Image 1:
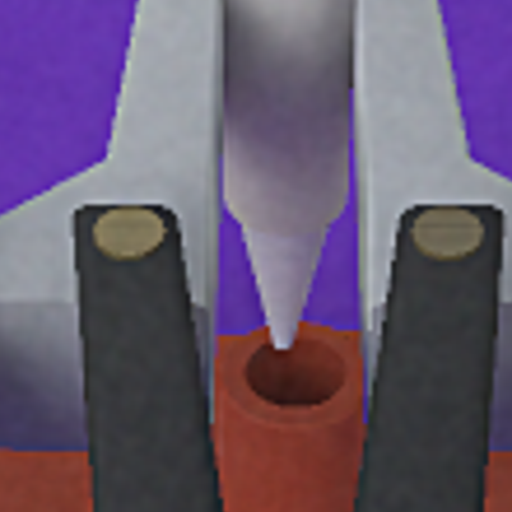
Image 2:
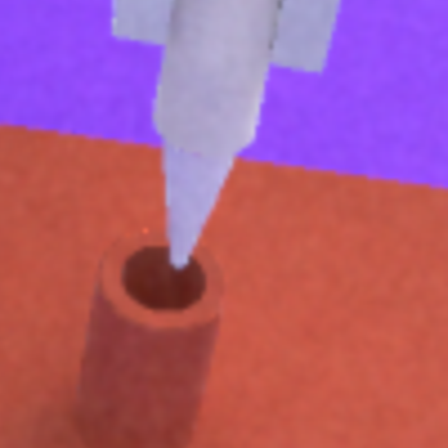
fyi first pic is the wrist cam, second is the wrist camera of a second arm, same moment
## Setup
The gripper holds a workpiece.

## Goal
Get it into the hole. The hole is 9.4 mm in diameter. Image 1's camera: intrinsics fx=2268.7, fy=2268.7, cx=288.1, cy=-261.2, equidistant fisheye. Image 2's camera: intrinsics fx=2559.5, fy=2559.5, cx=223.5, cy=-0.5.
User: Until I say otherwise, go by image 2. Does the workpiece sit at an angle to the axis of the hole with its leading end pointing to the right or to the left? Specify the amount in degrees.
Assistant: 0.9° right
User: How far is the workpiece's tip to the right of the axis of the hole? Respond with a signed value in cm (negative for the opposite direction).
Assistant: 0.12
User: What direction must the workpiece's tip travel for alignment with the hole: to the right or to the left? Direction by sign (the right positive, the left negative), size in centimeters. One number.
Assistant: -0.12
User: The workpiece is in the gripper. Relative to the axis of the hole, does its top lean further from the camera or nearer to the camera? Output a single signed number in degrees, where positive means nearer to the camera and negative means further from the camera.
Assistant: -5.0
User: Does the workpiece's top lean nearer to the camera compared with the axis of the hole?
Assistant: No
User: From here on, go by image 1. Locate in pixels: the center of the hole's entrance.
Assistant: (295, 371)
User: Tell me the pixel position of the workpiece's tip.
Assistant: (283, 342)
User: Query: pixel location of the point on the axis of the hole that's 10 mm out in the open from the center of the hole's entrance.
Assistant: (296, 292)
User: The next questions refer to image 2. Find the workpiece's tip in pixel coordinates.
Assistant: (178, 260)
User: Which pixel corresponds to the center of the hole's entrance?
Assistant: (163, 278)
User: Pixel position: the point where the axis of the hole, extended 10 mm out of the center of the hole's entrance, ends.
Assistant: (176, 217)
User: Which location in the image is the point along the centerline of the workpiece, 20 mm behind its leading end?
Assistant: (204, 120)
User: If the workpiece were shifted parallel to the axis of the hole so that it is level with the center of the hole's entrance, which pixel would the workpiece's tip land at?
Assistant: (173, 282)
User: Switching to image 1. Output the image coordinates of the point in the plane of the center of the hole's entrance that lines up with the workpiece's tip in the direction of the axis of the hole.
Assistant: (283, 369)
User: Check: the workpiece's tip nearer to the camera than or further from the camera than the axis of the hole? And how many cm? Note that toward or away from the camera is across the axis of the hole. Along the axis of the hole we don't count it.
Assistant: 0.03 cm further
